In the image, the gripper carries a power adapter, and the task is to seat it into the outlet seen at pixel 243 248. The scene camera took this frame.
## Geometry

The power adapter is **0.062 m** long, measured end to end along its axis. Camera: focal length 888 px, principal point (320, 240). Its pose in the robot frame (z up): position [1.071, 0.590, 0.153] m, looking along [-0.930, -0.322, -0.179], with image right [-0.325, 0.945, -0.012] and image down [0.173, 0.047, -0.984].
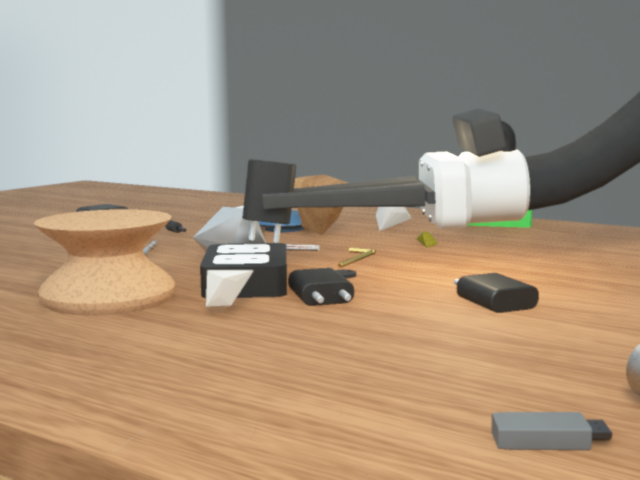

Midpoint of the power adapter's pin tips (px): (263, 241)
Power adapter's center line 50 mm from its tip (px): (270, 177)
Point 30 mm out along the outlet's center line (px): (242, 210)
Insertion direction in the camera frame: [0.01, 0.98, 0.18]
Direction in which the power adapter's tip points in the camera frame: [-0.12, 0.99, 0.10]
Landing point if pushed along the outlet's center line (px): (264, 249)
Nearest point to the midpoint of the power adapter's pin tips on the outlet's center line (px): (243, 240)
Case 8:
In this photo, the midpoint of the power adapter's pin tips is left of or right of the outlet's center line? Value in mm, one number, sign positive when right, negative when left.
16
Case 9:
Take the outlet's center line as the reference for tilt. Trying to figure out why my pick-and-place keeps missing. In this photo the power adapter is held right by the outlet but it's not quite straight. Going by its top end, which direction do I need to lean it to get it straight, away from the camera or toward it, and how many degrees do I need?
Toward the camera, 4°
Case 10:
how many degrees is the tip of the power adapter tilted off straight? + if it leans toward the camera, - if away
+4°
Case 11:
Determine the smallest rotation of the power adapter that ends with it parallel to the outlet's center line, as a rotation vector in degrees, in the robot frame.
[6, 7, 0]
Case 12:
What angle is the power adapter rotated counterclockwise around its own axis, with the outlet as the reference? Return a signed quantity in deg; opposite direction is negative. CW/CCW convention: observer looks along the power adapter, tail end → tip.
0
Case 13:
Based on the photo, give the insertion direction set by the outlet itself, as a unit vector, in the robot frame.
[0.00, 0.00, -1.00]
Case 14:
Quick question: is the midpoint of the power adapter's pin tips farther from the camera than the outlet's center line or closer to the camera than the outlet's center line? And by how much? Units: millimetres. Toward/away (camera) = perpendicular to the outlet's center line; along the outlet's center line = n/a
Hard to tell from this view: probably between 14 mm closer and 4 mm farther. I'd look again from closer, or from another side.
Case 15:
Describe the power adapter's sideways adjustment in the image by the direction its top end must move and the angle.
Left, 8°
